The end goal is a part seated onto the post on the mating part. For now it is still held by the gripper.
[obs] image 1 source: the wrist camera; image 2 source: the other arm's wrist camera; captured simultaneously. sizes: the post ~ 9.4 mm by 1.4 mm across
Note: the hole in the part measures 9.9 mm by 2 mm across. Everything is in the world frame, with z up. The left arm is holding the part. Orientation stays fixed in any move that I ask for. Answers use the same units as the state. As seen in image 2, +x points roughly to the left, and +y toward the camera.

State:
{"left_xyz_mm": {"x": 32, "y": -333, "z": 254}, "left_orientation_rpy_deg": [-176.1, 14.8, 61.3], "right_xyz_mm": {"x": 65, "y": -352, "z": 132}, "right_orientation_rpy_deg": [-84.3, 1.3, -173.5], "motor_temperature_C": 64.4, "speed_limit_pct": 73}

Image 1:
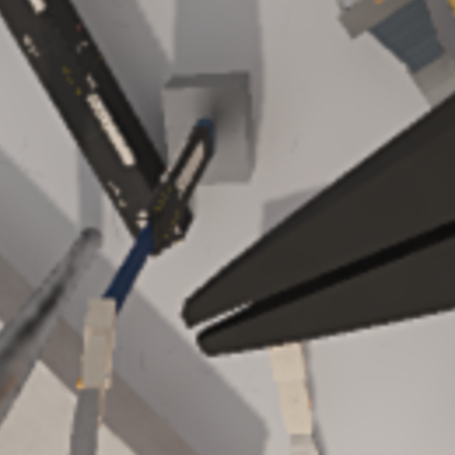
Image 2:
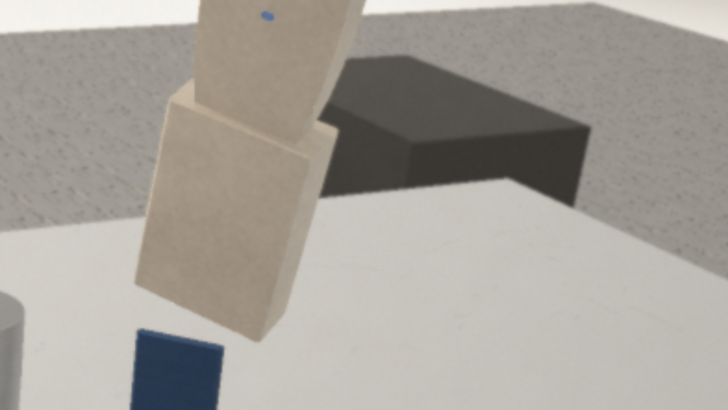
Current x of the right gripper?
65
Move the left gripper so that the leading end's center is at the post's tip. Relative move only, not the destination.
{"x": 2, "y": -4, "z": -6}
